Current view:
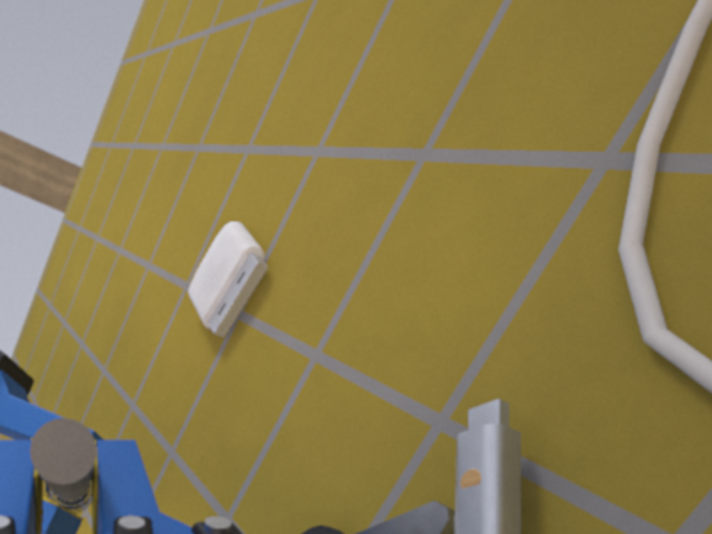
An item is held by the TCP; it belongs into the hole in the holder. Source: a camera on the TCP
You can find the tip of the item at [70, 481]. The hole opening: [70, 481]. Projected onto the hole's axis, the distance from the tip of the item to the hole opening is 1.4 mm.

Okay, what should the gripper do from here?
It's lined up and straight, so slide it straight in.
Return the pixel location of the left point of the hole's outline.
[49, 481]
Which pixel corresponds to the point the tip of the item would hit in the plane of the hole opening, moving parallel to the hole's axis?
[70, 481]
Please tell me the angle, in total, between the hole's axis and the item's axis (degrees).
0°
